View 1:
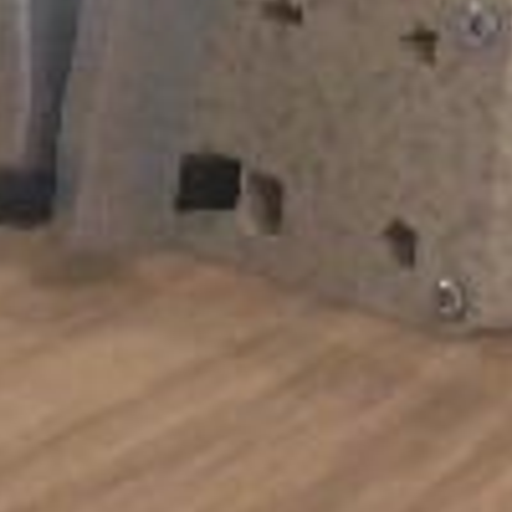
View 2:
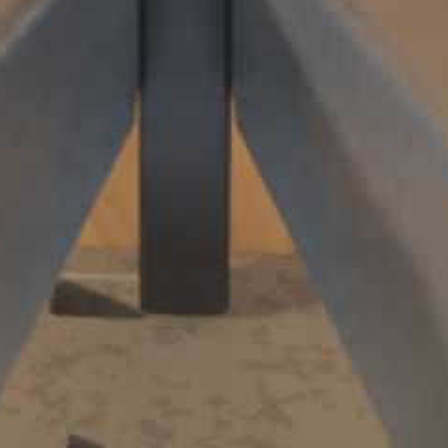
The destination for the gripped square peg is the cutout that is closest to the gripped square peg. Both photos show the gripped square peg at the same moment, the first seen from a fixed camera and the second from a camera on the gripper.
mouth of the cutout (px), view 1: (261, 203)
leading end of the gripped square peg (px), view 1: (225, 179)
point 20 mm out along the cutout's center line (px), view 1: (170, 208)
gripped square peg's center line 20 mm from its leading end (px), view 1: (137, 184)
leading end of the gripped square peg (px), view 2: (184, 298)
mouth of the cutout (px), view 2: (101, 295)
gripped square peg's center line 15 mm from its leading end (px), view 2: (184, 150)
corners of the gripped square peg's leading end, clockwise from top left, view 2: (146, 282), (222, 282), (223, 315), (144, 314)
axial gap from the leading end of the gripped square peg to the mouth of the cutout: 1.1 mm
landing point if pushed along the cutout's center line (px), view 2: (183, 309)
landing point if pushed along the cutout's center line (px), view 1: (230, 179)

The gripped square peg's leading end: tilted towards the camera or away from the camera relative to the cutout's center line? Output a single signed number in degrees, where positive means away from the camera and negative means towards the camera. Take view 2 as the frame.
0

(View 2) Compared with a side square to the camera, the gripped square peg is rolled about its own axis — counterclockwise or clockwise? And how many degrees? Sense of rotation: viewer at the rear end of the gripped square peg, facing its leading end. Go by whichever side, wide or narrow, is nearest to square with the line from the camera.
0°

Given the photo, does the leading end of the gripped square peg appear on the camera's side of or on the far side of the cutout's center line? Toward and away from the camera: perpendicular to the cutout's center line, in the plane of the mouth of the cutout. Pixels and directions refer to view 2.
camera's side

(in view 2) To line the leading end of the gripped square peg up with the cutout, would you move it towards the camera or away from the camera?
away

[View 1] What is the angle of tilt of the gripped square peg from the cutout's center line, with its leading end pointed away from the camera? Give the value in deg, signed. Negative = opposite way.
+1

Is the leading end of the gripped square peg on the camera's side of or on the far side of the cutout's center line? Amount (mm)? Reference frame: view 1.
7.2 mm to the far side

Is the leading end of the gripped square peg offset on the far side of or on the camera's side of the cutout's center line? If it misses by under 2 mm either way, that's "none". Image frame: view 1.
far side
